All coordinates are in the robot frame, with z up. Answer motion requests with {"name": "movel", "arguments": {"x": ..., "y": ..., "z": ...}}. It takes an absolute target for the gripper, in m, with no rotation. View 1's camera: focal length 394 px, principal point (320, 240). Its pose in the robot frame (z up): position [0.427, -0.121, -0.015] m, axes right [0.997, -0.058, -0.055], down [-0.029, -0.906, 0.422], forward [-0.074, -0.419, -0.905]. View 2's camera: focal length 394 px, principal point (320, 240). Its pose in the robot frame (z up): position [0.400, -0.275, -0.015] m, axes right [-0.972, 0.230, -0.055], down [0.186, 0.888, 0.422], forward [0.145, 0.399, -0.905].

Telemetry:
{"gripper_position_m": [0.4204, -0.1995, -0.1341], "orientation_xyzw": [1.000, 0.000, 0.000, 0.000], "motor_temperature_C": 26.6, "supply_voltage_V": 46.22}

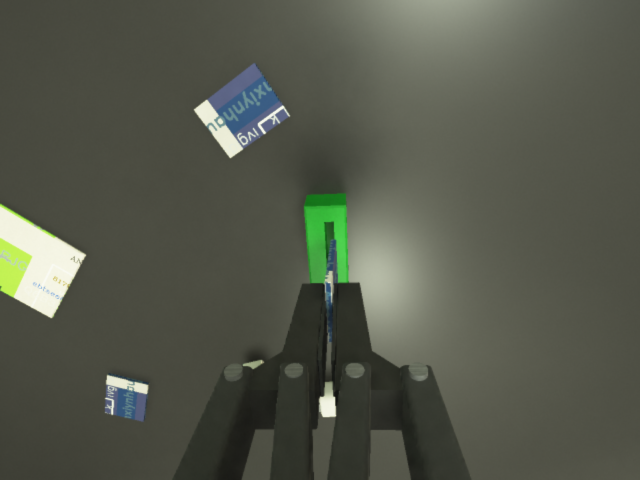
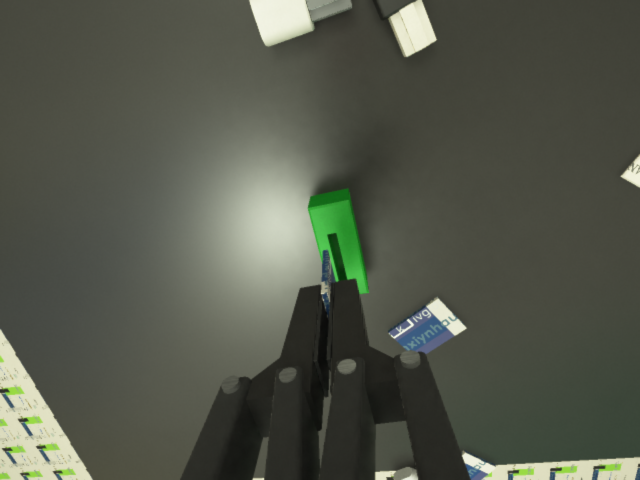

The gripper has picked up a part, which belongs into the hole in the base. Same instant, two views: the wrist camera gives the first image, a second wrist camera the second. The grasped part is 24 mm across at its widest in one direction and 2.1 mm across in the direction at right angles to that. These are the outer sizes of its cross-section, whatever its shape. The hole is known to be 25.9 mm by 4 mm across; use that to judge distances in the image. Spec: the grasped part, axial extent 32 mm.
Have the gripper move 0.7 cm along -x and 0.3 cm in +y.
{"name": "movel", "arguments": {"x": 0.4134, "y": -0.1965, "z": -0.1341}}
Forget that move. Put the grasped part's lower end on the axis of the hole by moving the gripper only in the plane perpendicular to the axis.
{"name": "movel", "arguments": {"x": 0.4182, "y": -0.1987, "z": -0.1341}}
